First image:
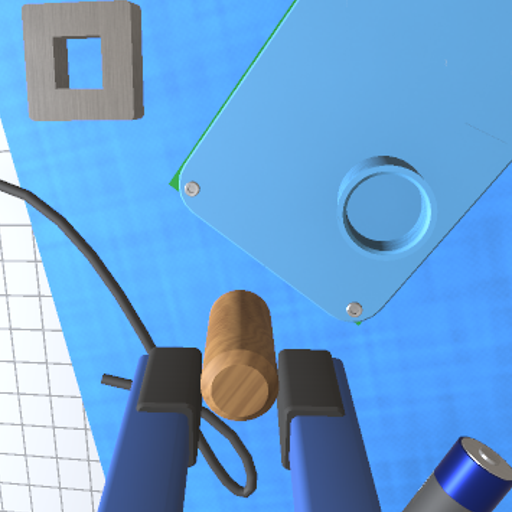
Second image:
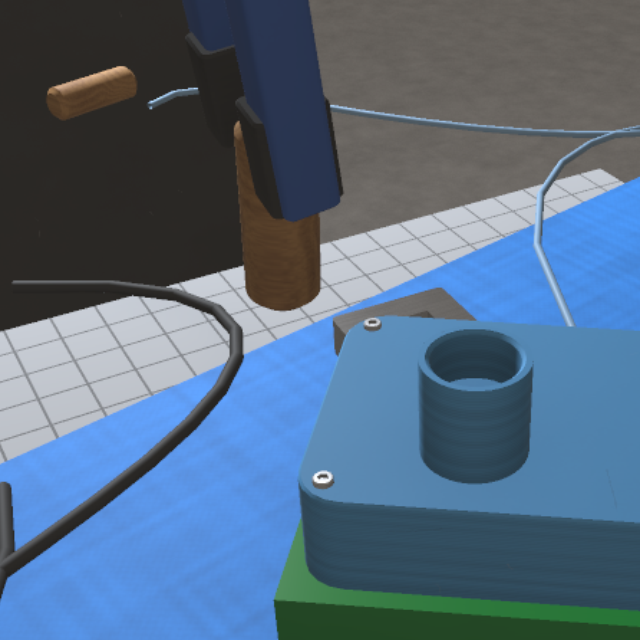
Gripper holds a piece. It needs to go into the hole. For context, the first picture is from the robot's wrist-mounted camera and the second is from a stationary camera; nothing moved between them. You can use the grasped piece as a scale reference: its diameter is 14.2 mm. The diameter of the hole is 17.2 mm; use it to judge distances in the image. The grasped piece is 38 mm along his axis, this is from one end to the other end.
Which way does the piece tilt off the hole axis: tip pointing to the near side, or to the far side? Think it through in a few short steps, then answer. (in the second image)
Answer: Tip at [283, 294]
10 mm back along its center line: [281, 252]
If it were straight, that would be at [279, 248]
The difference has a component of 3.7 px to the near side
At about 2.61 px/mm, that's 3.7 / 2.61 = 1.4 mm
Its back end leans asin(1.4 / 10) = 8° that way, so its tip points to the far side
=> Far side
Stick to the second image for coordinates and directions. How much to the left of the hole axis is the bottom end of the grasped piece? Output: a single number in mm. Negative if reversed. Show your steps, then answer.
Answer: Tip at [283, 294], hole at [475, 356]
Gap along the axis ≈ 3.8 mm
Pushed straight in, it lands at [285, 311]
Its miss has a component of 188.2 px left
Scale that way ≈ 5.32 px/mm
Offset = 188.2 / 5.32 = 35.4 mm
=> 35.4
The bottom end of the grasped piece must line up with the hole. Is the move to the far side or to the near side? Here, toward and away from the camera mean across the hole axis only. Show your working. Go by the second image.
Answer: Tip at [283, 294], hole at [475, 356]
Gap along the axis ≈ 3.8 mm
Pushed straight in, it lands at [285, 311]
Its miss has a component of 54.0 px to the far side
Scale that way ≈ 2.91 px/mm
Offset = 54.0 / 2.91 = 18.6 mm
=> Near side
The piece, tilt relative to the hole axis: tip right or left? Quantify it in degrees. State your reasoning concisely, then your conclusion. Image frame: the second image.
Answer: Tip at [283, 294]
10 mm back along its center line: [281, 252]
If it were straight, that would be at [279, 248]
The difference has a component of 2.5 px right
At about 5.42 px/mm, that's 2.5 / 5.42 = 0.5 mm
Its back end leans asin(0.5 / 10) = 3° that way, so its tip points left
=> Left, 3°
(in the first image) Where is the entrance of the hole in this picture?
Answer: [386, 213]
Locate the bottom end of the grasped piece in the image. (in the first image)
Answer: [240, 316]
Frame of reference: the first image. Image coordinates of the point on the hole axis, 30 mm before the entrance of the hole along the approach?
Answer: [396, 244]
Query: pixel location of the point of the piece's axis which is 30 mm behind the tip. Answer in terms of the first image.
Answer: [239, 370]
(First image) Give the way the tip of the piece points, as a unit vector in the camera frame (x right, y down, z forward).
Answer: [0.07, -0.26, 0.96]
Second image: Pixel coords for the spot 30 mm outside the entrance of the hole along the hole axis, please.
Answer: [477, 210]
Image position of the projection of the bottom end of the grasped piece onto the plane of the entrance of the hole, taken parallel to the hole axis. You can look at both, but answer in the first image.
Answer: [242, 310]
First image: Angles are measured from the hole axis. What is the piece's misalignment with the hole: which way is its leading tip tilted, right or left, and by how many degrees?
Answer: Left, 8 degrees
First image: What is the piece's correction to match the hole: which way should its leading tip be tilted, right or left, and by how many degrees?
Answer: Right, 8 degrees
